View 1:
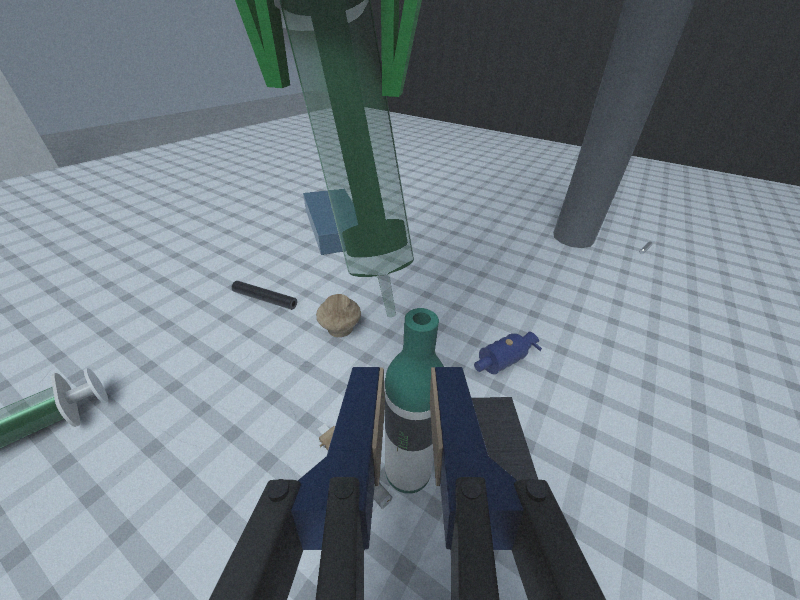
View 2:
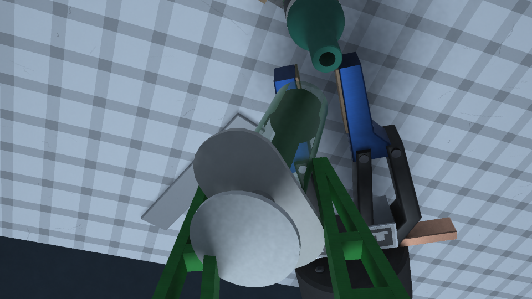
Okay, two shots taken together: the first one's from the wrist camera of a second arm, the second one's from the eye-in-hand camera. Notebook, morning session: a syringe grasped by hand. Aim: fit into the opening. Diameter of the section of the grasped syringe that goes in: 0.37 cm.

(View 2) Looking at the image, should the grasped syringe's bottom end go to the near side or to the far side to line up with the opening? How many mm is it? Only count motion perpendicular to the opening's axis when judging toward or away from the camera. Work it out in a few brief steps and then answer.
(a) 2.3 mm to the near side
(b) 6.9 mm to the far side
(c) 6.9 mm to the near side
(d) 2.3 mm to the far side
View 2: tip at x=307, y=91, opening at x=327, y=59
View 1: tip at x=391, y=315, opening at x=421, y=318
Let g be the gap along the axis, d the offset away from view 2's camera, and s the offset to the right in view 2
s ≈ -10.9 mm
In view 2 it looks 9.5 mm out along the axis: 0.49 g + 0.87 d + 0.05 s = 9.5
In view 1 it looks 0.2 mm out along the axis: 0.74 g - 0.67 d + 0.11 s = 0.2
Solving: g = 8.2 mm, d = 6.9 mm
Final answer: c
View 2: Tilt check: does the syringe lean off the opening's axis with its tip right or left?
right
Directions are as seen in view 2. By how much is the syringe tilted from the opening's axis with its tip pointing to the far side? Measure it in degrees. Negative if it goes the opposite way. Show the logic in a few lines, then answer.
Tip at x=307, y=91
50 mm back along its center line: x=284, y=146
If it were straight, that would be at x=325, y=176
The difference has a component of 33.6 px to the near side
At about 2.47 px/mm, that's 33.6 / 2.47 = 13.6 mm
Its back end leans asin(13.6 / 50) = 16° that way, so its tip points to the far side
Final answer: 16
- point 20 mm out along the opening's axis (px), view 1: x=425, y=272
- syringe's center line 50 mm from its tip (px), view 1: x=356, y=147
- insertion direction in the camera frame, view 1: [-0.04, 0.77, 0.63]
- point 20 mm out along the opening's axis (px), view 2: x=335, y=85
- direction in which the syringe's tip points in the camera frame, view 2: [0.22, -0.44, 0.87]
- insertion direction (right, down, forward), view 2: [-0.04, -0.63, 0.78]
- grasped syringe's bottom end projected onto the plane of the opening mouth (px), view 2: x=304, y=81
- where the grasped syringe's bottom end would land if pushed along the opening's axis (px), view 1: x=391, y=333
